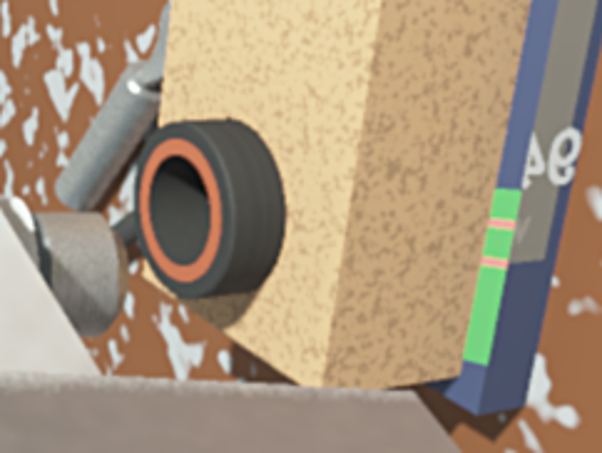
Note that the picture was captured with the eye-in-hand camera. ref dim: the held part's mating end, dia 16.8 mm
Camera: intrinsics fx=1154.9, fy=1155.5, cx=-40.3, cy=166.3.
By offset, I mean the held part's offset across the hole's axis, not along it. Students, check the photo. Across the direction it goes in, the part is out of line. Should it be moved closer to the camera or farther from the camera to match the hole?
Farther

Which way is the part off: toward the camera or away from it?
Toward the camera, 11 mm.

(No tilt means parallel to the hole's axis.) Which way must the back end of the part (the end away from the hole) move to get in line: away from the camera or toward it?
Toward it

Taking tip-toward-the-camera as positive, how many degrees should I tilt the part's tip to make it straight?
-7 degrees

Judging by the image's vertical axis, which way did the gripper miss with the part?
Down

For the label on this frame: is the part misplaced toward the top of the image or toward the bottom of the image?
Bottom

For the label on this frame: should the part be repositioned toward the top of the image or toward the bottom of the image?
Top

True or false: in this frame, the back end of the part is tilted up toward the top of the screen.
True

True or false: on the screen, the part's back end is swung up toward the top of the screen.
True

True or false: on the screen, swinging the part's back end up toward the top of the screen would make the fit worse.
True
